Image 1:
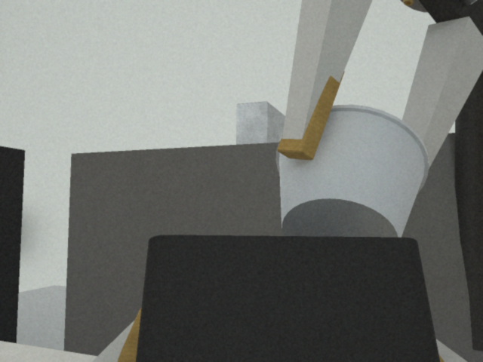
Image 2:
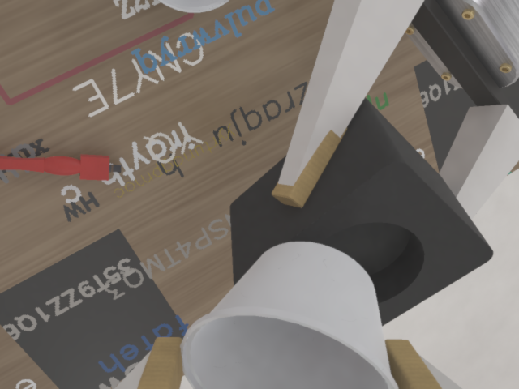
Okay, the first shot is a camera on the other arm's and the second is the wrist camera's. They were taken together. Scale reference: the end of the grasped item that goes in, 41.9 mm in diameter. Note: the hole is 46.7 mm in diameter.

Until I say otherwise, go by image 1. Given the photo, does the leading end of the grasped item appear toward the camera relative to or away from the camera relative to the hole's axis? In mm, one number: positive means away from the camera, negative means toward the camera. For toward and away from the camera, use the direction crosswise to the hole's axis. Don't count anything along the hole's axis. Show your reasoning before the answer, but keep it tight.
Image 1: leading end at (337, 237), hole at (276, 275)
Image 2: leading end at (312, 288), hole at (364, 268)
Let g be the gap along the axis, d the offset away from image 1's camera, and s the offset to the right in image 1
s ≈ 21.8 mm
In image 1 it looks 13.5 mm out along the axis: 0.97 g - 0.24 d + 0.02 s = 13.5
In image 2 it looks -18.6 mm across the axis (right is positive): -0.97 d - 0.24 s = -18.6
Solving: g = 16.9 mm, d = 13.8 mm
=> 13.8
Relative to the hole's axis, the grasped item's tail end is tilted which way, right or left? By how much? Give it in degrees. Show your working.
Leading end at (337, 237)
30 mm back along its center line: (346, 179)
If it were straight, that would be at (330, 165)
The difference has a component of 16.5 px right
At about 2.52 px/mm, that's 16.5 / 2.52 = 6.5 mm
Its tail end leans asin(6.5 / 30) = 13° that way, so its leading end points left
=> right, 13°
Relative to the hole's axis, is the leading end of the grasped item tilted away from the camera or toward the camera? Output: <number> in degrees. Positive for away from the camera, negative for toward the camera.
-18
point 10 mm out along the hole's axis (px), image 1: (275, 246)
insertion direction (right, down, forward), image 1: [0.00, 0.89, -0.45]
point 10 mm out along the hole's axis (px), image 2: (371, 288)
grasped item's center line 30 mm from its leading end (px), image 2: (291, 363)
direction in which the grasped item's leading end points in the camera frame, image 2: [0.30, -0.57, 0.77]
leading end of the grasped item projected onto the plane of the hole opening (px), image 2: (304, 253)
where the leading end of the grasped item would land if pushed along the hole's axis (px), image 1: (342, 283)
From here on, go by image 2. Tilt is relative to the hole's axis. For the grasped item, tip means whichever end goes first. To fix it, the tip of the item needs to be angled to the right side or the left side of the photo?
It needs to be angled to the left side.
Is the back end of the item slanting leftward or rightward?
It slants leftward.
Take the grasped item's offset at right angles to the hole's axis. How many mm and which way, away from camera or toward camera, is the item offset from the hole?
16.5 mm toward the camera.
